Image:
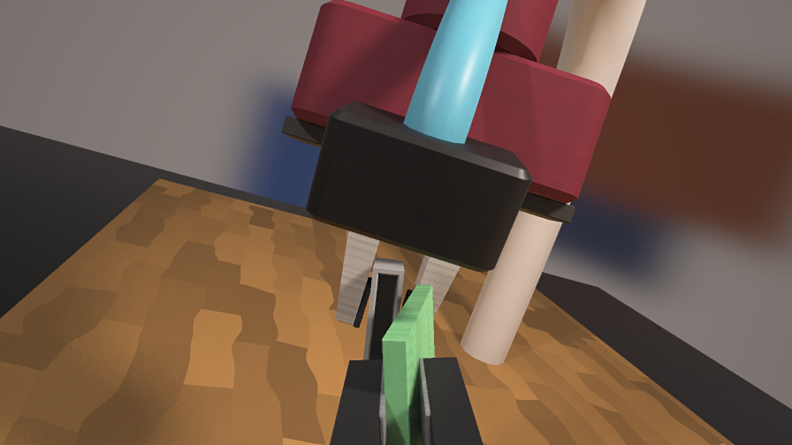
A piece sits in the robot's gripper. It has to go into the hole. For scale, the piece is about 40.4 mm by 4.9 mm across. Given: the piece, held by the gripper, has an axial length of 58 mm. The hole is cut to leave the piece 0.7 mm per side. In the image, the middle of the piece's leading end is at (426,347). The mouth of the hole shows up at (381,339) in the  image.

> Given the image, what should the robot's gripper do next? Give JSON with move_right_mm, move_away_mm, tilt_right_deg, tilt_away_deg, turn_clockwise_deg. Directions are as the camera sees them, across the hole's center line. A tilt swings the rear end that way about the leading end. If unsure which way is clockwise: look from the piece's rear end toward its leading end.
{"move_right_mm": -14.4, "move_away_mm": -3.5, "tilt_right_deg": 10, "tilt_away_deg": 1, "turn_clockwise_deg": 8}
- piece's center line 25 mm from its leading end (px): (417,377)
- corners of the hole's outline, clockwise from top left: (378,274), (397,276), (383,404), (364,402)
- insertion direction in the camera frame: [-0.01, -0.05, 1.00]
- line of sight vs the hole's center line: 17°
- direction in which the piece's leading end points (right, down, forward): [0.16, -0.05, 0.98]
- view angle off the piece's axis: 19°
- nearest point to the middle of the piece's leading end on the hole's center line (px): (381,340)
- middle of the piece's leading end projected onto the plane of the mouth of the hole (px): (426,346)
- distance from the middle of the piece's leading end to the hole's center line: 14.8 mm
